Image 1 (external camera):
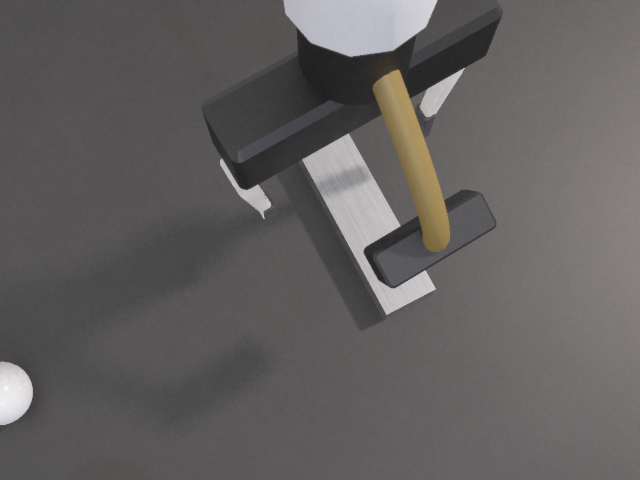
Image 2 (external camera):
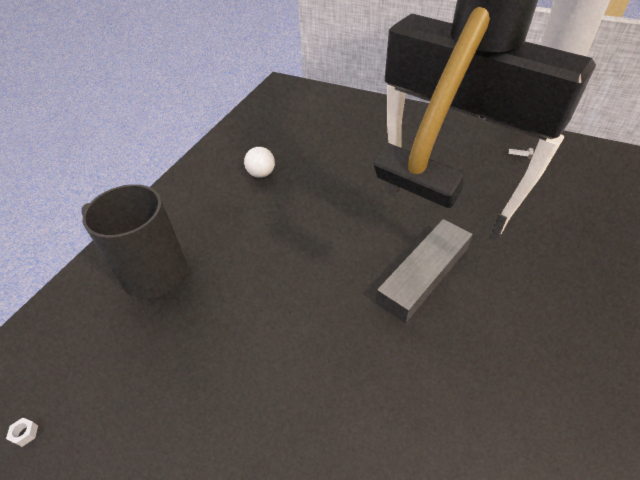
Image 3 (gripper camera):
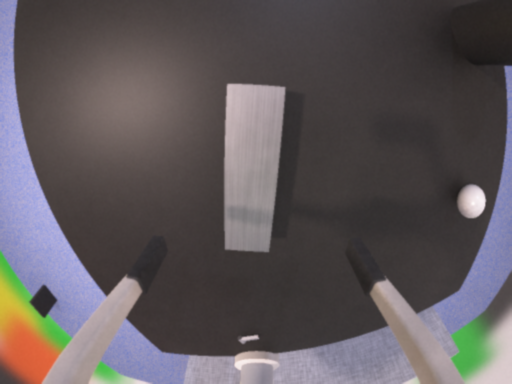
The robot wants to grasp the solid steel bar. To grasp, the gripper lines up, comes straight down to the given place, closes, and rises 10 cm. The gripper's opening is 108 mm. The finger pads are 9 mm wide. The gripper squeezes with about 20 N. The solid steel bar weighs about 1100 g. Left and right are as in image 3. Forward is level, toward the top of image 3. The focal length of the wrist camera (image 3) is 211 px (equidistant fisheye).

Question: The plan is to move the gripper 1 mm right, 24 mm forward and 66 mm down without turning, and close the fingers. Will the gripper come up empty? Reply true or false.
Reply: false

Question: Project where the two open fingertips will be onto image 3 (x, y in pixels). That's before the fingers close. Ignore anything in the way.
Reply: [192, 170] and [323, 171]

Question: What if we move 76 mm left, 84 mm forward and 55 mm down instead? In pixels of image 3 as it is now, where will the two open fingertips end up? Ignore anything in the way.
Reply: [101, 110] and [225, 94]

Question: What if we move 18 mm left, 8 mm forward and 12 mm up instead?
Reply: [128, 242] and [326, 249]
